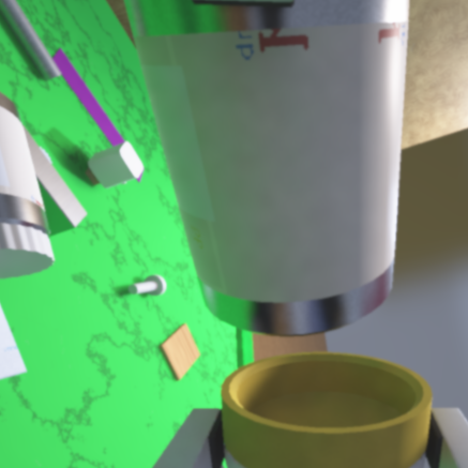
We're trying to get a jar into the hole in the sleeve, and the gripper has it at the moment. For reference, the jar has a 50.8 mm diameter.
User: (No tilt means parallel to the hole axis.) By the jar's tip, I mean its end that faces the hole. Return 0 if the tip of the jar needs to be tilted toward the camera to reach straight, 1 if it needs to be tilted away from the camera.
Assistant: 0
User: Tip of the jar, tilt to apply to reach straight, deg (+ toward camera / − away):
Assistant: 20°
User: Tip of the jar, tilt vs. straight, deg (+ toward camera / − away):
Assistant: -20°
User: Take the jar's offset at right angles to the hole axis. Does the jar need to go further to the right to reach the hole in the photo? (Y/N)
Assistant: Y
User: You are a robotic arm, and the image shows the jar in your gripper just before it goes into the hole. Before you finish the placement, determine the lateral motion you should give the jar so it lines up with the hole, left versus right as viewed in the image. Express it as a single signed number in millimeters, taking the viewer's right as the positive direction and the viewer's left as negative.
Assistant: +8.5 mm
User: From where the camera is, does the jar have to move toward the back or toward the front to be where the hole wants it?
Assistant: back
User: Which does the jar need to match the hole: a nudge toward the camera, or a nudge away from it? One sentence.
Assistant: It needs a nudge away from the camera.
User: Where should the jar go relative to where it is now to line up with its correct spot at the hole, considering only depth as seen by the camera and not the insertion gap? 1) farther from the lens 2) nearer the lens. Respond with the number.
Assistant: 1
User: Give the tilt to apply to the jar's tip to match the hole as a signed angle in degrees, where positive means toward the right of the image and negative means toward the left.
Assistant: -4°
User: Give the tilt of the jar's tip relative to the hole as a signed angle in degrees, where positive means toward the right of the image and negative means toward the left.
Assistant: +4°
